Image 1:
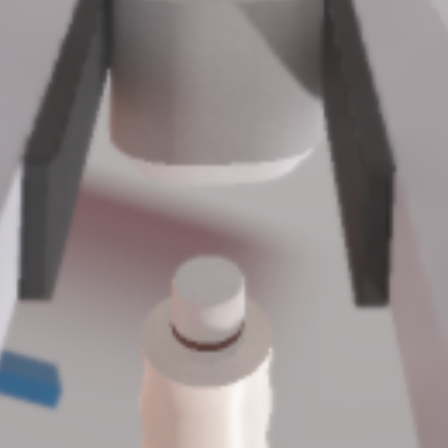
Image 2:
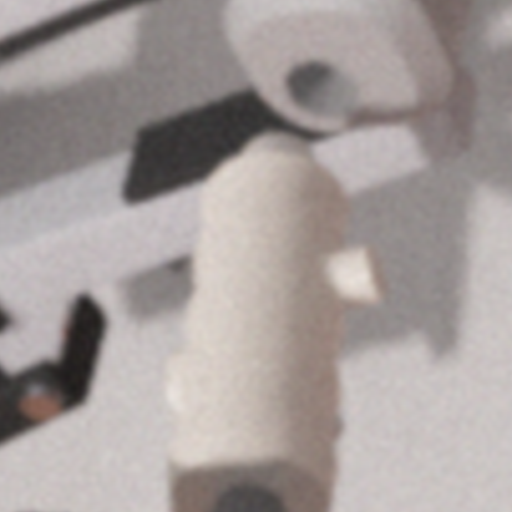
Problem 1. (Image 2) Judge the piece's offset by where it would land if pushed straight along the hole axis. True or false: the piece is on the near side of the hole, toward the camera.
True
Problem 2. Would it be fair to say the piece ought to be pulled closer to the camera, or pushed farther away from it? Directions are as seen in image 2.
pushed
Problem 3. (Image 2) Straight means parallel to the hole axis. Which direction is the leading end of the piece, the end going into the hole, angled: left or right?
left
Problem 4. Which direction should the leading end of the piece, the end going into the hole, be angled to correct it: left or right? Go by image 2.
right
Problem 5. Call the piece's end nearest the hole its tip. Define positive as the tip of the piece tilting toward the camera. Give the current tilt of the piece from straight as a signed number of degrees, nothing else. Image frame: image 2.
-10
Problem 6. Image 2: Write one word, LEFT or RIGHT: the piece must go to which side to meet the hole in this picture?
RIGHT
